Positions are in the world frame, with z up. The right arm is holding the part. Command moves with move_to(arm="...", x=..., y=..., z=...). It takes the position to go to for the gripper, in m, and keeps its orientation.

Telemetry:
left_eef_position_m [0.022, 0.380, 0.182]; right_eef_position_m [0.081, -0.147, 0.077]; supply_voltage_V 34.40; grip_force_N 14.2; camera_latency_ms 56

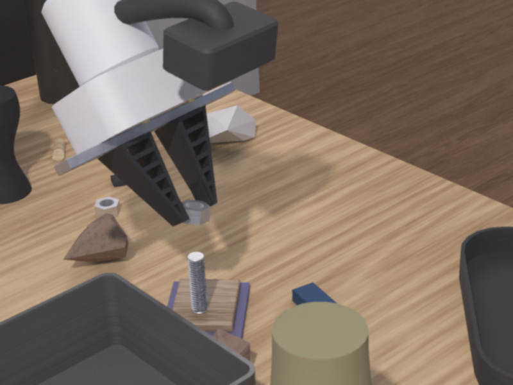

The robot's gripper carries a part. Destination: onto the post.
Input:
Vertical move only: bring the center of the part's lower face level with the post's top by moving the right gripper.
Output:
move_to(arm="right", x=0.081, y=-0.147, z=0.052)
